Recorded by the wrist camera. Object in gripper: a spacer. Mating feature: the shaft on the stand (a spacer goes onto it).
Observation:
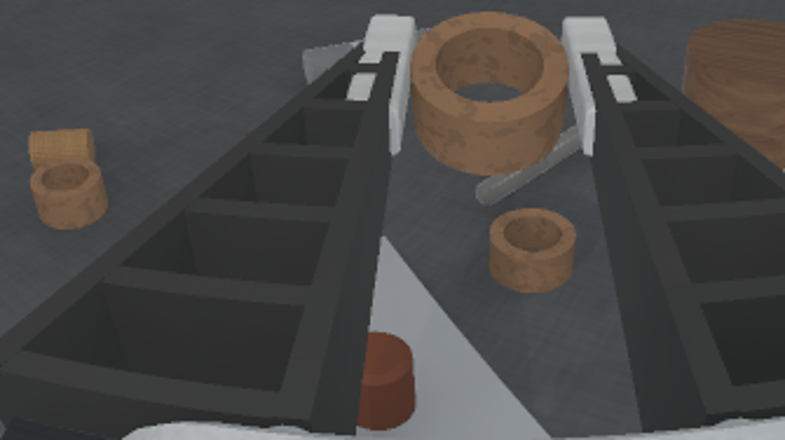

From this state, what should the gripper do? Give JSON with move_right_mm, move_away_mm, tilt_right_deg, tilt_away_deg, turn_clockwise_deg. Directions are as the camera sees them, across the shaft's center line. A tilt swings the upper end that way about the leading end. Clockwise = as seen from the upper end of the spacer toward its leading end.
{"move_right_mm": -27.8, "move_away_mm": 3.1, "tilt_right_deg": 2, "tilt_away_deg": 18, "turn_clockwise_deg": 0}
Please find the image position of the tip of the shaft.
[373, 352]
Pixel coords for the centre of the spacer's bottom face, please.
[488, 118]
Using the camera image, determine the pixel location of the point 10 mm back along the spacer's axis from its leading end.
[489, 84]
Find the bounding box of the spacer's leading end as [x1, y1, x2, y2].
[414, 67, 563, 175]
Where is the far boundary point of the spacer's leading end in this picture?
[482, 66]
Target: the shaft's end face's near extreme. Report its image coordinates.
[372, 374]
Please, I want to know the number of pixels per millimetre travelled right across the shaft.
4.0
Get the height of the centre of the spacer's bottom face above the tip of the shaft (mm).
71.3
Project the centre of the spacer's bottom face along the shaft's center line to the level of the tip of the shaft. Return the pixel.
[485, 358]
